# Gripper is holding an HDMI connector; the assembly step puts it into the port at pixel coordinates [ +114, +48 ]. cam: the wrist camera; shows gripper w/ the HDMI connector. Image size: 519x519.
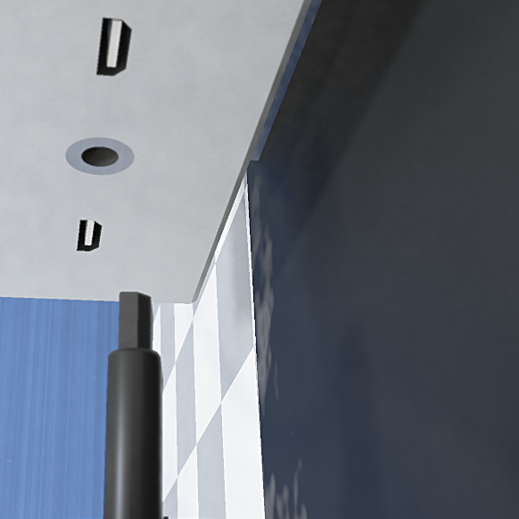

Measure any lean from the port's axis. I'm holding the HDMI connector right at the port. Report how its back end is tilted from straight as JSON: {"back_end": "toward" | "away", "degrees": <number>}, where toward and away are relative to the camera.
{"back_end": "away", "degrees": 7}
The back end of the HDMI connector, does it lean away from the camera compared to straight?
Yes
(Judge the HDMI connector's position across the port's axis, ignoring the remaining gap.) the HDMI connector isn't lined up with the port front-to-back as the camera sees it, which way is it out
back, away from the camera
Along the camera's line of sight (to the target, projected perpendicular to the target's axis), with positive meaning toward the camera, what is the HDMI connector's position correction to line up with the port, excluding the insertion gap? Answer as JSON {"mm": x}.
{"mm": 13.9}
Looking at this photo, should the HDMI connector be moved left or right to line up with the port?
It should be moved left.
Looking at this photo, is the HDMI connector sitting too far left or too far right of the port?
It's sitting too far right.
